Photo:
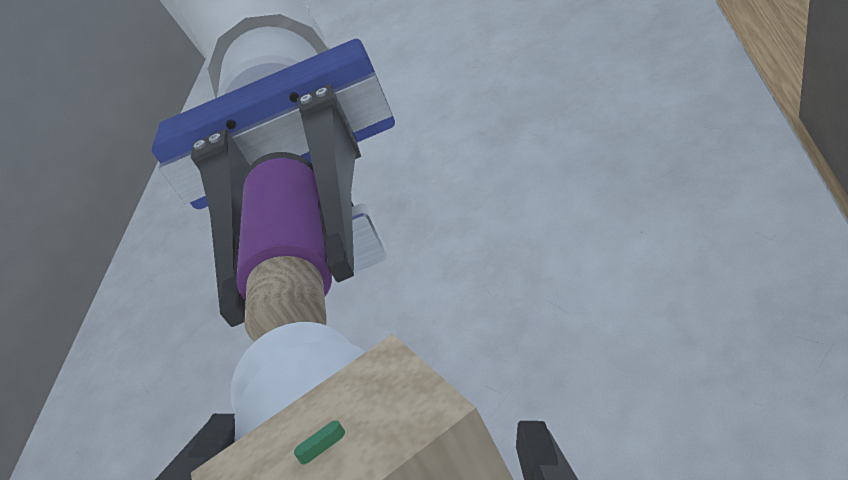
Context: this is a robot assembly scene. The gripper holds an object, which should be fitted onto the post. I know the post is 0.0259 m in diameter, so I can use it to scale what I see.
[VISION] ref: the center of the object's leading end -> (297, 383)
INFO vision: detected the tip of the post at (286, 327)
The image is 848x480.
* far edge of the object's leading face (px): (305, 440)
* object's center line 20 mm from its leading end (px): (316, 415)
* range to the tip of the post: 19.4 cm
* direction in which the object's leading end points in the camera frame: [-0.43, -0.19, 0.88]
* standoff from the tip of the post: 25.6 mm
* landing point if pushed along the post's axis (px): (295, 321)
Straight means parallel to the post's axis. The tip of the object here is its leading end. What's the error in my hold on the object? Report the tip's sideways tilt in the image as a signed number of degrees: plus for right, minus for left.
-12°
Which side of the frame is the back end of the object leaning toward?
Right
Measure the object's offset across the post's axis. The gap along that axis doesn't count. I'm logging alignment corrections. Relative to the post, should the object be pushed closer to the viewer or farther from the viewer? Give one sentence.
It should be pushed farther from the viewer.
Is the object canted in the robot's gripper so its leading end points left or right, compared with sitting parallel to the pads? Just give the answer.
left
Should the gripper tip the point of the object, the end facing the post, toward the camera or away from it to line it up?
Toward the camera
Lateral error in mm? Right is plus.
2.7 mm
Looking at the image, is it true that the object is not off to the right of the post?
No
